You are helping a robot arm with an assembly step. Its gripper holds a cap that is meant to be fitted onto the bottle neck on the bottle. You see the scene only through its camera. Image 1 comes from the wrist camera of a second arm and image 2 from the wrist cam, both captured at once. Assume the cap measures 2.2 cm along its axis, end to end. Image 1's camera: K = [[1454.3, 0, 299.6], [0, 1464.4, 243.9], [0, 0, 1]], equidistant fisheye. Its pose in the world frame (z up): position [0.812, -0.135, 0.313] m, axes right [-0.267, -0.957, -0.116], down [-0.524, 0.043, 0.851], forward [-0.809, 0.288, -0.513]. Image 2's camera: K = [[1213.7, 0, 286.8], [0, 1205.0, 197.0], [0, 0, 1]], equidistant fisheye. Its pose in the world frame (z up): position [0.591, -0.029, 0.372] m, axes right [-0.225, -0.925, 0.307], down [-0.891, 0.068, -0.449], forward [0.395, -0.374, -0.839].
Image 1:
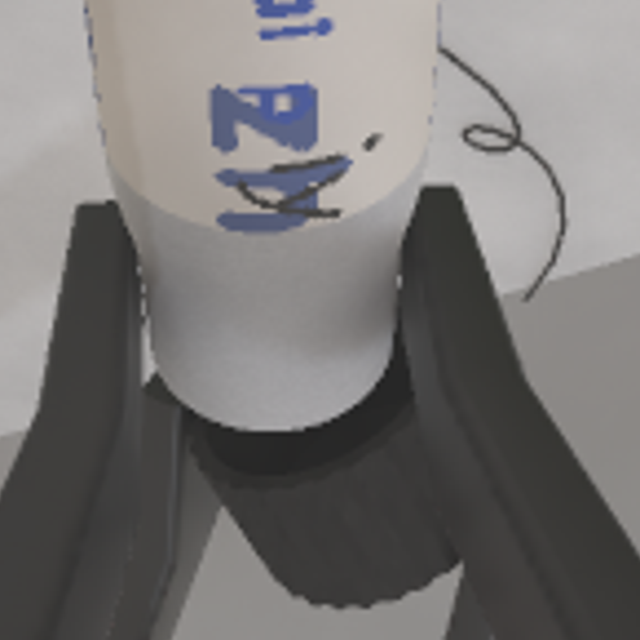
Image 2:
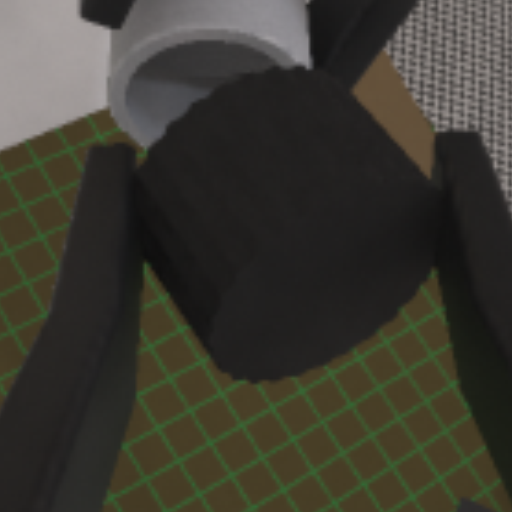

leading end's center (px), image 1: [314, 383]
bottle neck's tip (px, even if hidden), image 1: [271, 333]
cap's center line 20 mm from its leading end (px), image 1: [377, 491]
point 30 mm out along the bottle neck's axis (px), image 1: [275, 473]
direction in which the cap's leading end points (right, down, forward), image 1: [-0.42, -0.75, -0.51]
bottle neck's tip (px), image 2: [210, 100]
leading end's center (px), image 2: [244, 170]
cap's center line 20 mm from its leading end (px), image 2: [323, 273]
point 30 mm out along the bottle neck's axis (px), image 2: [211, 280]
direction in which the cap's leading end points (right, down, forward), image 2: [-0.51, -0.65, 0.56]
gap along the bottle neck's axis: 10.6 mm
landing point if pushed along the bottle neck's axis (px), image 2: [242, 111]
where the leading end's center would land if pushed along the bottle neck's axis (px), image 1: [315, 329]

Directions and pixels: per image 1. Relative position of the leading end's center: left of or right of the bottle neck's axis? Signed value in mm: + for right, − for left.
5.1

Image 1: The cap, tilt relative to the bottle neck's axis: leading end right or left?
left

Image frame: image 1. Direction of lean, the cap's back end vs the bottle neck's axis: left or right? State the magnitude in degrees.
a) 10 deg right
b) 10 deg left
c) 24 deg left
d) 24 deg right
d

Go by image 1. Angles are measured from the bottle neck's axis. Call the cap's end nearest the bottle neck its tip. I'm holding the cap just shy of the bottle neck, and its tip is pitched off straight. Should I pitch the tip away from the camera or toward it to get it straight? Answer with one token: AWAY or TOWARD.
TOWARD
